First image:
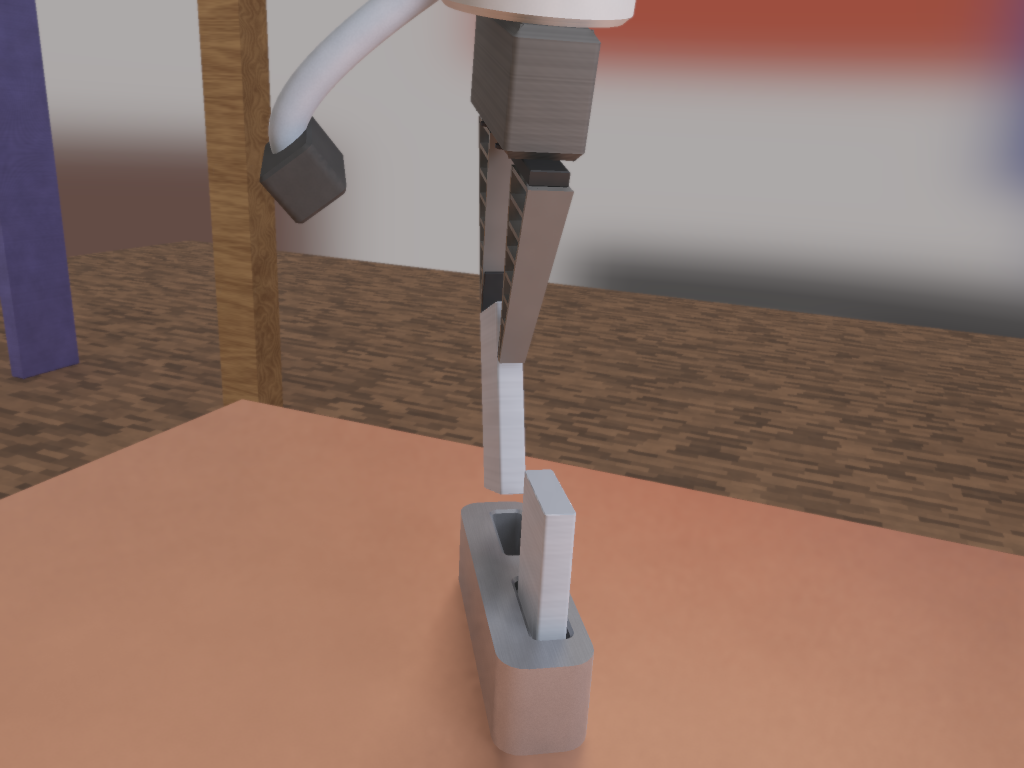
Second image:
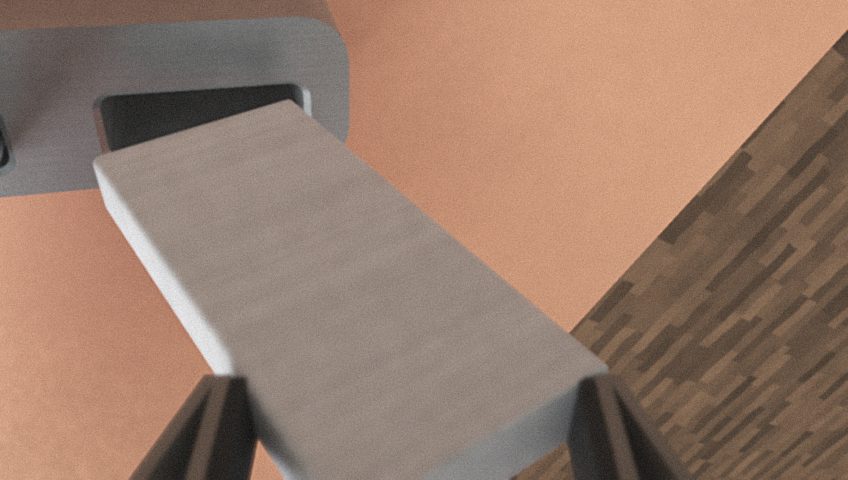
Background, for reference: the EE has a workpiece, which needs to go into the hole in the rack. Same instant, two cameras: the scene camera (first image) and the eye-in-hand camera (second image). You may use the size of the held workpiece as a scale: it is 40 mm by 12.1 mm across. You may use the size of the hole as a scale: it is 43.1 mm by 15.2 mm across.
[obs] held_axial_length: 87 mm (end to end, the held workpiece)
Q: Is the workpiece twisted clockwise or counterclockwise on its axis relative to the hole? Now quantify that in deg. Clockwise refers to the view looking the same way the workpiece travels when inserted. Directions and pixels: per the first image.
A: 3° counterclockwise
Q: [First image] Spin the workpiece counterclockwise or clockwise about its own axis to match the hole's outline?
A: Clockwise
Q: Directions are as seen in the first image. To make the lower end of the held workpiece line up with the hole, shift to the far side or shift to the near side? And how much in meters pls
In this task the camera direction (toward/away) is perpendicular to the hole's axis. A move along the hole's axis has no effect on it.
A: 0.0022 m to the far side
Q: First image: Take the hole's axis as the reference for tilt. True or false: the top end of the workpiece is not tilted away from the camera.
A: False
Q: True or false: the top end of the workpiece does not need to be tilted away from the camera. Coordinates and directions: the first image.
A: True
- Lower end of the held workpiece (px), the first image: (504, 490)
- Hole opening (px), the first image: (513, 530)
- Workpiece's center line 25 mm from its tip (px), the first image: (502, 437)
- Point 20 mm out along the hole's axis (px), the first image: (515, 493)
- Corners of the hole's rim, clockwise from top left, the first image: (491, 511), (520, 510), (538, 552), (505, 554)
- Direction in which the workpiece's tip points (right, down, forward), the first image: [0.03, 1.00, -0.05]
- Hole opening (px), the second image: (207, 123)
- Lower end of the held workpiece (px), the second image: (203, 152)
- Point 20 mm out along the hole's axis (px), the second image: (211, 171)
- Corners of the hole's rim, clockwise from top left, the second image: (96, 99), (303, 85), (306, 144), (110, 161)
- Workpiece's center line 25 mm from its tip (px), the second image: (260, 216)
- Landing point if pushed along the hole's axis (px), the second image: (199, 99)
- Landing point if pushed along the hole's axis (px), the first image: (502, 532)
